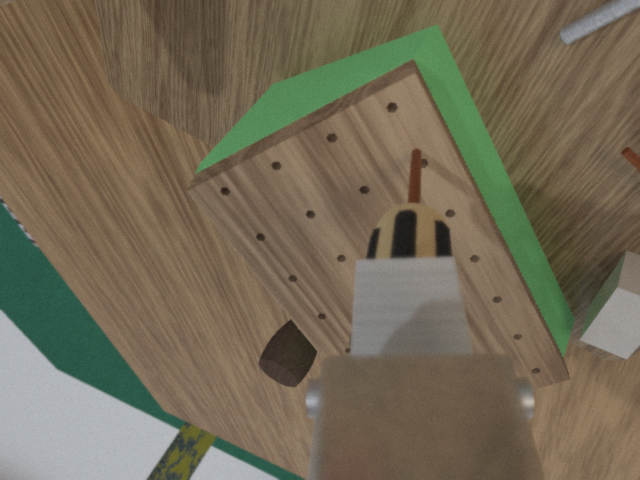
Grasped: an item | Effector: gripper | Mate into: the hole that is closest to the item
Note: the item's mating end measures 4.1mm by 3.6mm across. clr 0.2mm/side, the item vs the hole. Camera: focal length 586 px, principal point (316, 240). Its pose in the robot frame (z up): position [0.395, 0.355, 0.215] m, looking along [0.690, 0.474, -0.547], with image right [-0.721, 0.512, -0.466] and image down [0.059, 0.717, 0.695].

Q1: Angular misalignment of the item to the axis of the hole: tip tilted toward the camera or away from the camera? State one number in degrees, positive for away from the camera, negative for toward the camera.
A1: 10
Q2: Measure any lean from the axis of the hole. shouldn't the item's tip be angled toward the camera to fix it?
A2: yes
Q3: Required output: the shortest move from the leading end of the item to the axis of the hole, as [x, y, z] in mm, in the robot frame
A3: [-0.1, 5.6, 0.0]
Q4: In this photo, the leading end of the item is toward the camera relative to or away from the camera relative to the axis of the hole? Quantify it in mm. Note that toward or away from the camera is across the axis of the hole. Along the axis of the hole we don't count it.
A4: Toward, 5 mm
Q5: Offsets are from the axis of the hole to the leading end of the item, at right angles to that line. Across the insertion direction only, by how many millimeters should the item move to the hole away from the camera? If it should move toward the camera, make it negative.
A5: +5 mm
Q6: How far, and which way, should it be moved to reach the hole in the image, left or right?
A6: 2 mm right
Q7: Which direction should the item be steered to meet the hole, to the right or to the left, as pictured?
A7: It should be steered to the right.
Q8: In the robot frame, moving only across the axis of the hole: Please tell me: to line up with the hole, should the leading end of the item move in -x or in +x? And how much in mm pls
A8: 0 mm
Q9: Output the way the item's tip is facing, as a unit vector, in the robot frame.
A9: [0.46, 0.19, -0.87]
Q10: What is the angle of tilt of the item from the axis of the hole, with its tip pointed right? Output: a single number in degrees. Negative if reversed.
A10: 3
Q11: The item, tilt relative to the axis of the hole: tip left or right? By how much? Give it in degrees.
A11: Right, 3°
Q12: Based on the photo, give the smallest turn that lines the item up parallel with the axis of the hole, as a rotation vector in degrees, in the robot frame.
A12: [-10, 1, -5]
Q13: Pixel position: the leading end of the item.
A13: (416, 153)
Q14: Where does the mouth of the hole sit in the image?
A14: (422, 163)
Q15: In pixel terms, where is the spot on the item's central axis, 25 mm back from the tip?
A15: (415, 174)
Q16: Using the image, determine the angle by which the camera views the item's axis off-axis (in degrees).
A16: 18°
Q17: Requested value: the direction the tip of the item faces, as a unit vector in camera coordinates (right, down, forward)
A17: [0.17, -0.44, 0.88]
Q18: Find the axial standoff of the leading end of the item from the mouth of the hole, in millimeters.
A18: 0 mm
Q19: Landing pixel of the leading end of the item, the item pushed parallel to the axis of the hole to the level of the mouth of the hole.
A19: (416, 152)
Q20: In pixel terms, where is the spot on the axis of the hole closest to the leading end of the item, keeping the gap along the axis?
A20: (422, 164)
